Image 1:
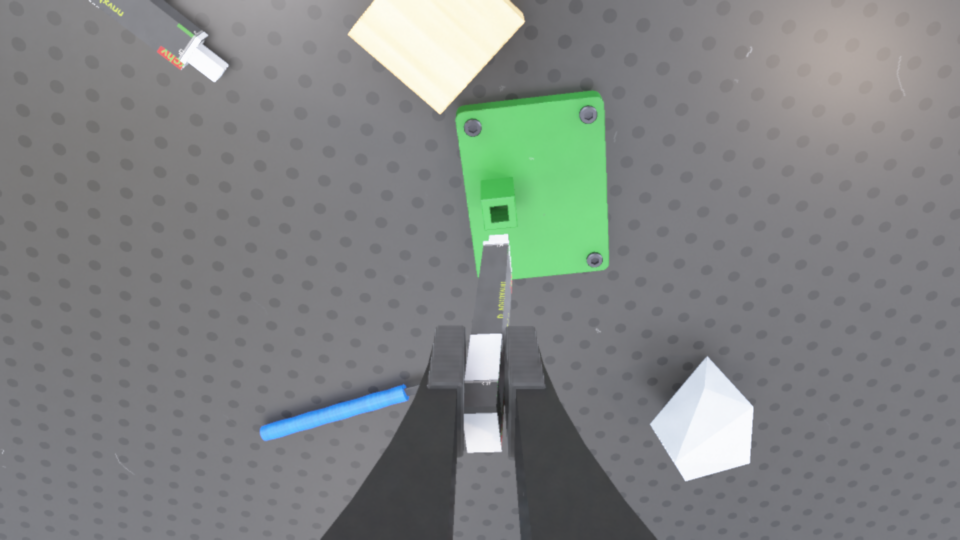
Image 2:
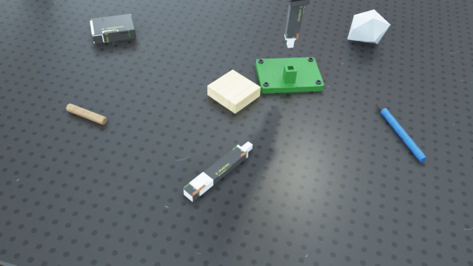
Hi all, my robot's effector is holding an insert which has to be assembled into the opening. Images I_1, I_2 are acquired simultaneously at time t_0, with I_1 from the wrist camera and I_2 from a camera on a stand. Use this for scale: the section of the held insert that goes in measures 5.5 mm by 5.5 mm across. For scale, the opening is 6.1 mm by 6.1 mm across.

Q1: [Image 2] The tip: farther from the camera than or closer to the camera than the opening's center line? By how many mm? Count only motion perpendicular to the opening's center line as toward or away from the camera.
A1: closer, 1.2 mm
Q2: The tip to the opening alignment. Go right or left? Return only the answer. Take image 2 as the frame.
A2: right
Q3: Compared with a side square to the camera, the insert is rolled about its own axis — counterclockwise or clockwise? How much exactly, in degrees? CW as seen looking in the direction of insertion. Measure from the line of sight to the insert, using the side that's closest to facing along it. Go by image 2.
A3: Can't tell exactly from this view: somewhere between 4° clockwise and 67° counterclockwise. I'd look again from closer, or from another side.
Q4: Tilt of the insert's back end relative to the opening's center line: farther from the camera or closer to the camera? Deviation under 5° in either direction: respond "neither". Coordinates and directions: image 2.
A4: neither
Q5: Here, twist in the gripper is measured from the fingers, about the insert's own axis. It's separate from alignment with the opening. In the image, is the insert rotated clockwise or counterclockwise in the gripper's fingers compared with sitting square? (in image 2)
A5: counterclockwise
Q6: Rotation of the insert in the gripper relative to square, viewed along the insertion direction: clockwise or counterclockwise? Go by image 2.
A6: Counterclockwise
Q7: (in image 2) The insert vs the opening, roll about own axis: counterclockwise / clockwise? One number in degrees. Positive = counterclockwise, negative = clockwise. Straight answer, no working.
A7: -1
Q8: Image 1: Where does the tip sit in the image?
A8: x=499, y=242
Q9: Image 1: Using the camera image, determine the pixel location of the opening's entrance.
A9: x=499, y=214
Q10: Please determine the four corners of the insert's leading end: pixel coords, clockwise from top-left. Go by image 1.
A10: x=489, y=235, x=508, y=234, x=509, y=250, x=491, y=251
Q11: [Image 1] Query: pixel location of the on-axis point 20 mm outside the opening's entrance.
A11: x=500, y=242
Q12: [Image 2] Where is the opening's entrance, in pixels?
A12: x=290, y=67
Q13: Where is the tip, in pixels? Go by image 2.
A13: x=289, y=45
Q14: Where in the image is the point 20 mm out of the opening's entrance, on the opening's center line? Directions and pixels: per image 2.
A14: x=293, y=52
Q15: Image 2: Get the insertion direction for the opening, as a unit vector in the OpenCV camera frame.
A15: [-0.04, 0.69, 0.72]
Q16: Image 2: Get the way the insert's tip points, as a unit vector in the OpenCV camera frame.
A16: [-0.04, 0.64, 0.77]
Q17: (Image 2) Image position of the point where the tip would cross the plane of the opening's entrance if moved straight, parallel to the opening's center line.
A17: x=286, y=68
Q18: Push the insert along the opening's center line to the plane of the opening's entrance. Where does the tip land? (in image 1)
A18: x=497, y=202
